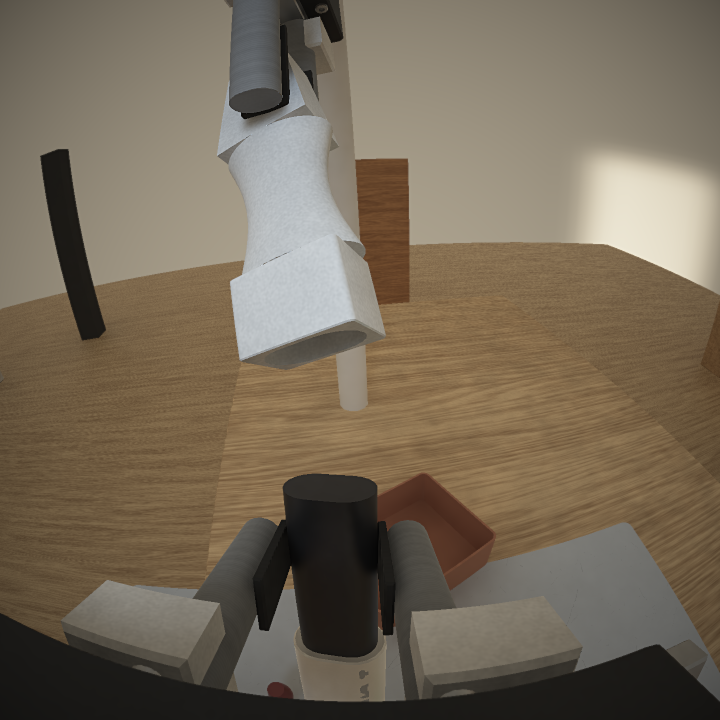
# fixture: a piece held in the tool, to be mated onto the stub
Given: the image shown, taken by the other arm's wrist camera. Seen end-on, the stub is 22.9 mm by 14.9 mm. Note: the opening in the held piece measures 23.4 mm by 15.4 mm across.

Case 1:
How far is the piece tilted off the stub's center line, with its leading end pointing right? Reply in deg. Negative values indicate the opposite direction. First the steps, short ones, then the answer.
Leading end at [314, 349]
50 mm back along its center line: [282, 170]
If it were straight, that would be at [312, 128]
The difference has a component of 32.8 px left
At about 4.09 px/mm, that's 32.8 / 4.09 = 8.0 mm
Its tail end leans asin(8.0 / 50) = 9° that way, so its leading end points right
Final answer: 9

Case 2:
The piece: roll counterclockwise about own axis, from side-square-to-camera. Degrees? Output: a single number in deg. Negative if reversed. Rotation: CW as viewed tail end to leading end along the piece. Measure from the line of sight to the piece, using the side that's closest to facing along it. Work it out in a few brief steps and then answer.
Across its leading end, its midline runs from [264, 366] to [372, 329]
Square to the camera, that would run from [252, 361] to [376, 336]
So it's rolled about 27° clockwise
Final answer: -27

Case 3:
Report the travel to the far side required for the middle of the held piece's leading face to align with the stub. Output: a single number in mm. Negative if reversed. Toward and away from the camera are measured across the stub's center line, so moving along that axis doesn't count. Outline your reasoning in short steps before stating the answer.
Leading end at [314, 349], stub at [329, 487]
Gap along the axis ≈ 33.1 mm
Pushed straight on, it lands at [321, 491]
Its miss has a component of 4.4 px to the near side
Scale that way ≈ 1.82 px/mm
Offset = 4.4 / 1.82 = 2.4 mm
Final answer: 2.4

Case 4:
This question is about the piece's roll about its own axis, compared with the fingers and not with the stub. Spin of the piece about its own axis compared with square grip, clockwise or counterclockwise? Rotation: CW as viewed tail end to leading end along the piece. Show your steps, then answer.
Across its leading end, its midline runs from [264, 366] to [372, 329]
Square in the fingers, that would run from [259, 365] to [375, 331]
So it's rolled about 8° clockwise
Final answer: Clockwise

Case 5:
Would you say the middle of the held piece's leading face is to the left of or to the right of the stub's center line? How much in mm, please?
Left, 2.0 mm

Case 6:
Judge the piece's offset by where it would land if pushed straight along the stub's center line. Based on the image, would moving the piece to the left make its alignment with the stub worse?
Yes

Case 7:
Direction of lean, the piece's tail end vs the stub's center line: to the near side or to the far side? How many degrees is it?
Far side, 21 deg

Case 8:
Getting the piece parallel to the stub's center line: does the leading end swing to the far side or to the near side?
Far side

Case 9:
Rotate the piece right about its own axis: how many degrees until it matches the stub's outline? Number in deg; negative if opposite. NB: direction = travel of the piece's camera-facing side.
11
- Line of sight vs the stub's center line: 65 deg
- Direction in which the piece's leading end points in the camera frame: [0.22, 0.95, -0.21]
